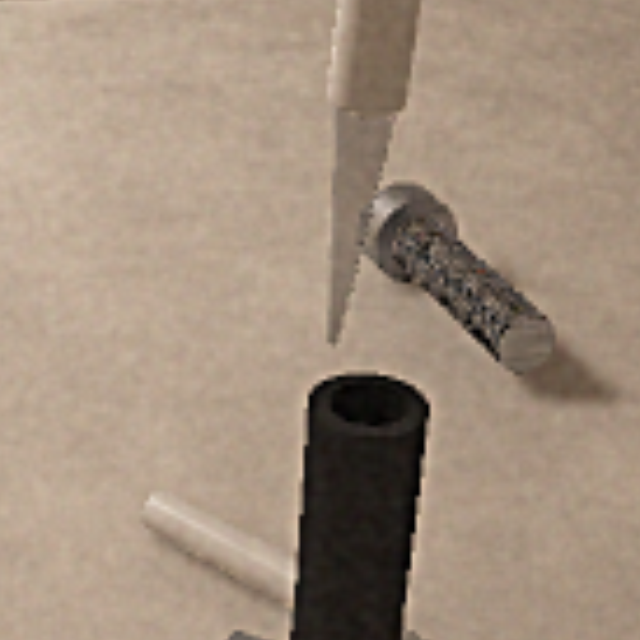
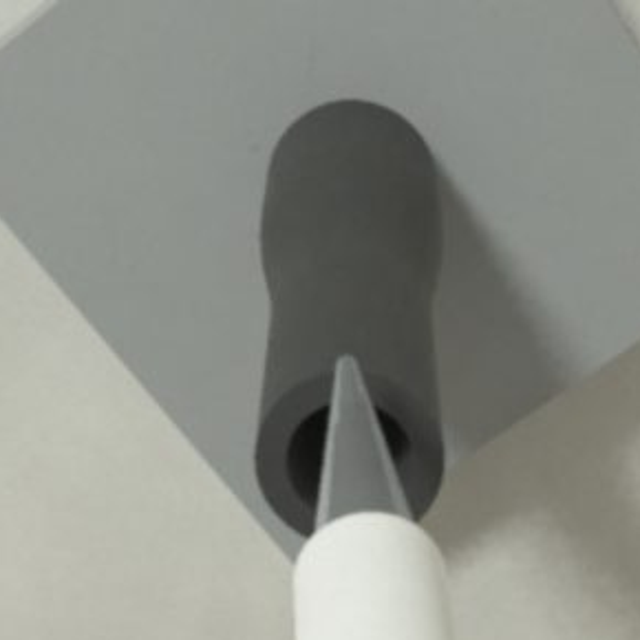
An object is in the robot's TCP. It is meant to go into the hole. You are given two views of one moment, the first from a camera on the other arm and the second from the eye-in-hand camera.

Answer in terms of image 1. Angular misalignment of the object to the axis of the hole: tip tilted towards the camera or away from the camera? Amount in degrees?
away, 1°
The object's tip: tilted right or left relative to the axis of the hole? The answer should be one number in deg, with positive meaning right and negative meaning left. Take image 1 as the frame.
-4
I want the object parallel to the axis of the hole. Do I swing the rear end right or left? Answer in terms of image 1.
left
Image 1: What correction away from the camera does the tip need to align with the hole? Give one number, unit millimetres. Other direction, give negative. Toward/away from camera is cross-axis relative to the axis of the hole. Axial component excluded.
-9.4
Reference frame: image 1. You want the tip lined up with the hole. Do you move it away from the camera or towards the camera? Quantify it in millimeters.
towards, 9.4 mm
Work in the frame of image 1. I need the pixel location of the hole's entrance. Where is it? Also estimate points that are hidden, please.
(368, 403)
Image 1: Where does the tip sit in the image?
(332, 342)
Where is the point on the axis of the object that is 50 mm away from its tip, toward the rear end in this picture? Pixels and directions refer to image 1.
(377, 23)
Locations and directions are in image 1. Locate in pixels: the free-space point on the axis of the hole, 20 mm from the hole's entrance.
(379, 281)
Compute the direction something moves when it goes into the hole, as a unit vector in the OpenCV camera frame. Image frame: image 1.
[-0.02, 0.85, 0.53]
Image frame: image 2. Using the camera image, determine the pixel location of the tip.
(346, 364)
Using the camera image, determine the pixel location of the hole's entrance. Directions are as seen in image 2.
(349, 461)
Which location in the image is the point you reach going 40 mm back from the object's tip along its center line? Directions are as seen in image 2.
(371, 589)
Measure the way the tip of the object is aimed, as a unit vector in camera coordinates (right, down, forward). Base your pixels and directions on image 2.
[-0.08, -0.58, 0.81]
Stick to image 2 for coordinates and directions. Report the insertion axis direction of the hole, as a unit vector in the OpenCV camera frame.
[-0.04, -0.54, 0.84]
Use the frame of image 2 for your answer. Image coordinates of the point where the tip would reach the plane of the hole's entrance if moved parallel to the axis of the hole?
(347, 346)
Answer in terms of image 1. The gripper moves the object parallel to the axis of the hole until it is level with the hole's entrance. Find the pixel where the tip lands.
(330, 368)
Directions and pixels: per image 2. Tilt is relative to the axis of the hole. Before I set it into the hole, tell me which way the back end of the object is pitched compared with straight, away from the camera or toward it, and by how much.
Away from the camera by 2°
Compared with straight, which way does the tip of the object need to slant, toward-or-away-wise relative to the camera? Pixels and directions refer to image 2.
Away from the camera
